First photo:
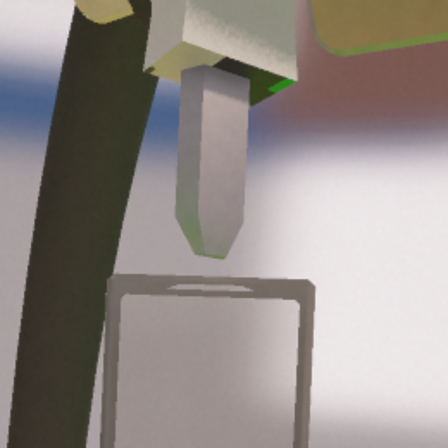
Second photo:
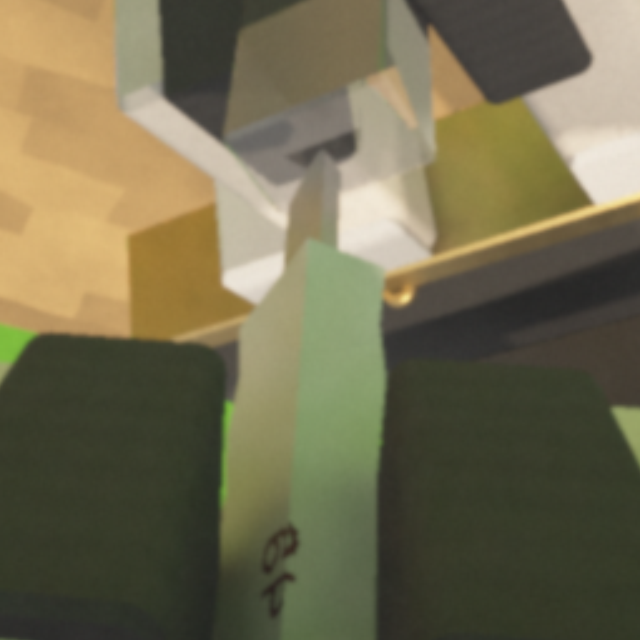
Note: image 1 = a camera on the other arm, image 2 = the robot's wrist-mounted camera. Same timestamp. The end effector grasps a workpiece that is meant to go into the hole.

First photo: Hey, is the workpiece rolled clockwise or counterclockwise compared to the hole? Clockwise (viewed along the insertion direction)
Counterclockwise

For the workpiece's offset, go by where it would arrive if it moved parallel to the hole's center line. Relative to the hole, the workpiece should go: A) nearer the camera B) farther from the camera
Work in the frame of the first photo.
A

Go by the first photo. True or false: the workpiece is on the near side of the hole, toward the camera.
False

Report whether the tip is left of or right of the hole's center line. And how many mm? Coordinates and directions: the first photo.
Right, 0.1 mm
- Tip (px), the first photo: (212, 256)
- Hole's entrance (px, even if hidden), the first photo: (210, 287)
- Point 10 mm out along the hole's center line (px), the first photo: (216, 140)
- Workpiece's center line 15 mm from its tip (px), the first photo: (222, 42)
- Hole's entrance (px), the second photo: (328, 152)
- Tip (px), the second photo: (318, 161)
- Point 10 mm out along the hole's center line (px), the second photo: (322, 253)
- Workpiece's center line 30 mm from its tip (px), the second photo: (292, 562)
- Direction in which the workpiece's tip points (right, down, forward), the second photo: [0.10, -0.73, 0.68]
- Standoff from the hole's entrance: 2.4 mm
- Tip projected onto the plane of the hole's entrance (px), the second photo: (320, 139)
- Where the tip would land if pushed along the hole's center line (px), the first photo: (211, 290)
